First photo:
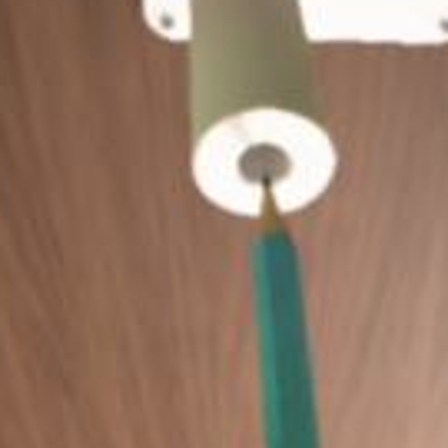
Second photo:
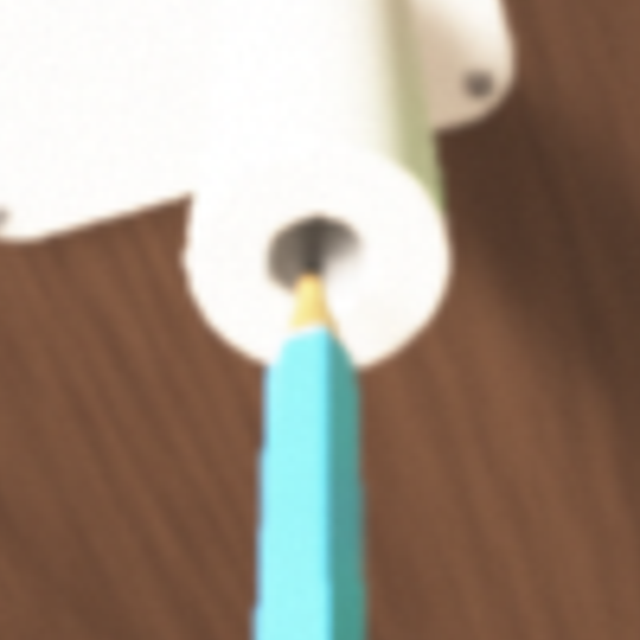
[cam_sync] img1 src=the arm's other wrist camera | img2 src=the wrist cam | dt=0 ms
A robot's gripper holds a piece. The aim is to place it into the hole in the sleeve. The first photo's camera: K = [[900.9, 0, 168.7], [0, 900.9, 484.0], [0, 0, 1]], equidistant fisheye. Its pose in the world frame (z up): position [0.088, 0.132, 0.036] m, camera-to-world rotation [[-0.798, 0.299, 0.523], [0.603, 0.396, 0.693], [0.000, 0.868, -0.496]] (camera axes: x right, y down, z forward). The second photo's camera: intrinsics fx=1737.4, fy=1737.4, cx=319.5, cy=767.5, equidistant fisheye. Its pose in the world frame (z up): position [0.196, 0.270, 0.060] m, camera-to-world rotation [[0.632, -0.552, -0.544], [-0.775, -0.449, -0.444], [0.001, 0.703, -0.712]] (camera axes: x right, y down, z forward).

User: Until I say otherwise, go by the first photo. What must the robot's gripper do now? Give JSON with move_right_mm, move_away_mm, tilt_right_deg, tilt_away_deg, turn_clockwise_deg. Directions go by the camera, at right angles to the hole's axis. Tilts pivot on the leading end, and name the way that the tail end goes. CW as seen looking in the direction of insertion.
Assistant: {"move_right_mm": -0.2, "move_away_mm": -0.9, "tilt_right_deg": 0, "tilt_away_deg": 0, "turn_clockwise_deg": 0}
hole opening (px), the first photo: (263, 165)
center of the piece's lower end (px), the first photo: (265, 175)
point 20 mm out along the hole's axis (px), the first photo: (272, 246)
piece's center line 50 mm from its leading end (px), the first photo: (289, 415)
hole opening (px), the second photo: (319, 263)
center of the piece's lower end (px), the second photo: (313, 265)
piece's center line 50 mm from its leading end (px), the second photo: (311, 606)
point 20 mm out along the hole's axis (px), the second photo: (319, 375)
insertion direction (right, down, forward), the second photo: [0.00, -0.70, 0.71]
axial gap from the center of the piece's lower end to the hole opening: 2 mm
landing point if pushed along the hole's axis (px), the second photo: (313, 256)
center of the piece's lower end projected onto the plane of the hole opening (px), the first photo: (265, 168)
